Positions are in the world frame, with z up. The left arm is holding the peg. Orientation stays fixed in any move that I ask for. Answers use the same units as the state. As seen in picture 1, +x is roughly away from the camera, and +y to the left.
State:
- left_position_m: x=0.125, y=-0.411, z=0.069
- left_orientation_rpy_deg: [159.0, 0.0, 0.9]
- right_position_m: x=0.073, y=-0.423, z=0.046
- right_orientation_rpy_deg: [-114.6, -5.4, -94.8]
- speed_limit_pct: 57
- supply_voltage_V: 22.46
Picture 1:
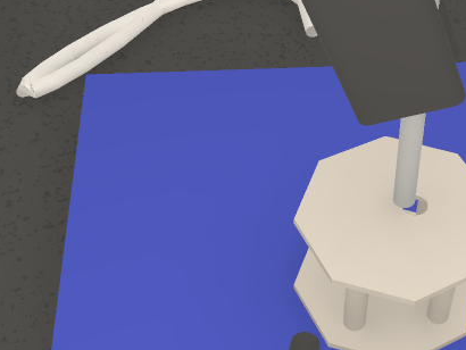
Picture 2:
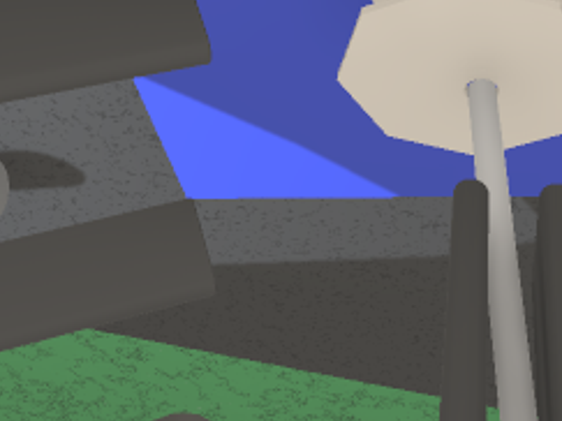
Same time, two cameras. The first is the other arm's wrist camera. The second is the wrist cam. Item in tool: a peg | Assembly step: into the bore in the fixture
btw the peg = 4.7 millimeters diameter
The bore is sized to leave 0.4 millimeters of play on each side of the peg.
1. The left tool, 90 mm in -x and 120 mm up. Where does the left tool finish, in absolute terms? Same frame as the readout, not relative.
x=0.035, y=-0.411, z=0.189
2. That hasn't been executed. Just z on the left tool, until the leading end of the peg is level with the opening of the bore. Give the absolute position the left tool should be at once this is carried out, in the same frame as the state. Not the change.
x=0.125, y=-0.411, z=0.068
